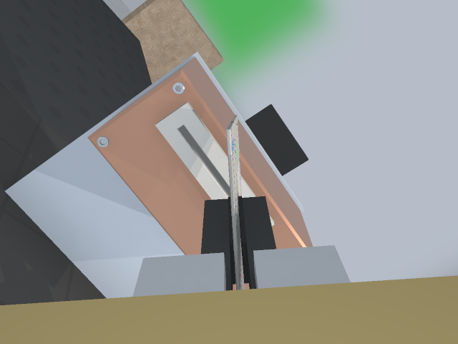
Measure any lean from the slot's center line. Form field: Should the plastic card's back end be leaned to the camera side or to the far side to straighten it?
The back end should be leaned 10° to the far side.
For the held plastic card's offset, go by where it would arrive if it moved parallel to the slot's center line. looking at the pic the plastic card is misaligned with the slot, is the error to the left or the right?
to the right
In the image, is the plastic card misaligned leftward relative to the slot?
No
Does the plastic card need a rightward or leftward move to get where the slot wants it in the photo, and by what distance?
Leftward, 10.0 mm
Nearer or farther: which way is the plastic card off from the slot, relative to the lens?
Nearer
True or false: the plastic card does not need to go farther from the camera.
False
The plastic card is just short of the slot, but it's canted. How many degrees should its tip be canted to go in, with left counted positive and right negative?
+2°
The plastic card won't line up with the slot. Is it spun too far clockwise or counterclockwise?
It's spun 30° too far clockwise.
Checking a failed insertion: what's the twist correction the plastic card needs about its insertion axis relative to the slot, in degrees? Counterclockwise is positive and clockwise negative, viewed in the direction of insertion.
30°
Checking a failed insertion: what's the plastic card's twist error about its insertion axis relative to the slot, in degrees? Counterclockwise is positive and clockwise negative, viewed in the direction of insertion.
-30°
